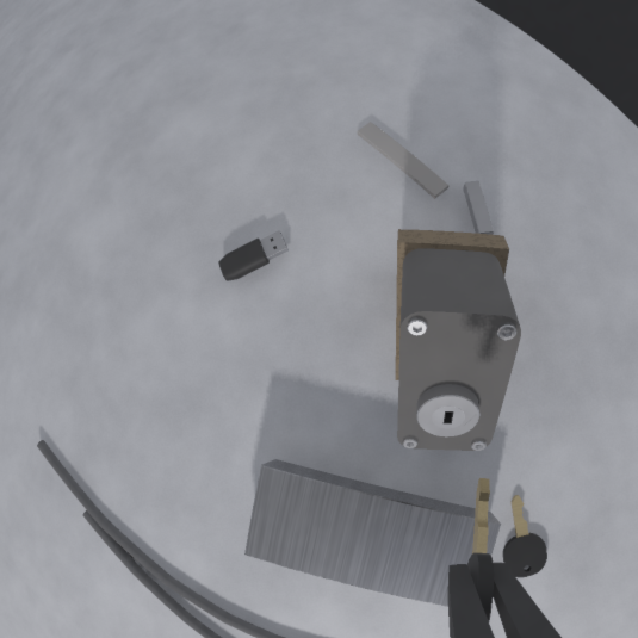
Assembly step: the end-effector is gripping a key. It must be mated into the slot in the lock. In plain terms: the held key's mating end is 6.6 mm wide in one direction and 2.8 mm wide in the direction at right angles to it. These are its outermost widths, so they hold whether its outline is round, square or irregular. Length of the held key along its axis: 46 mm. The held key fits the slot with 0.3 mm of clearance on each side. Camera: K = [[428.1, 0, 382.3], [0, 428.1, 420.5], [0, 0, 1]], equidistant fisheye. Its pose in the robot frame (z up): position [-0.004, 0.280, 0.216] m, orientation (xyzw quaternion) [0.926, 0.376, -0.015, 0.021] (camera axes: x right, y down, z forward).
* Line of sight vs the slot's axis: 49°
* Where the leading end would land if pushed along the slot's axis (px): (473, 384)
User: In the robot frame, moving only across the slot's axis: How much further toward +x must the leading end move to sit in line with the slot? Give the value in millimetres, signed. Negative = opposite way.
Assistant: 2.8
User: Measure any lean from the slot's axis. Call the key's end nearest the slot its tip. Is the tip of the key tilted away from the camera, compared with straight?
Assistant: No
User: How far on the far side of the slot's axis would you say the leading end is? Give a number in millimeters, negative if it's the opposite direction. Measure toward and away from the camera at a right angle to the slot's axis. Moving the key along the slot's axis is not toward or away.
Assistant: -16.0
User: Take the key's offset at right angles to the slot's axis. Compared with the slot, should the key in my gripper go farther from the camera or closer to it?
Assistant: It should go farther from the camera.
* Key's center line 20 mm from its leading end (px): (479, 547)
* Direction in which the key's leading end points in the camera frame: [0.14, -0.87, 0.47]
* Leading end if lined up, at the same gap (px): (452, 508)
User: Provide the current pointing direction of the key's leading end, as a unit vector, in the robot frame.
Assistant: [-0.51, 0.70, -0.50]
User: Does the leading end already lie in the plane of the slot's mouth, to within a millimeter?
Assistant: No
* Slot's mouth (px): (448, 417)
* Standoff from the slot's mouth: 38.5 mm
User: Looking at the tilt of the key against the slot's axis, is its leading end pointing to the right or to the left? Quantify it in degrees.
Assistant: 7° right
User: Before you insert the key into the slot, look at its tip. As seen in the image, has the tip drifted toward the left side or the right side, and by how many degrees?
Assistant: The right side, 7 degrees
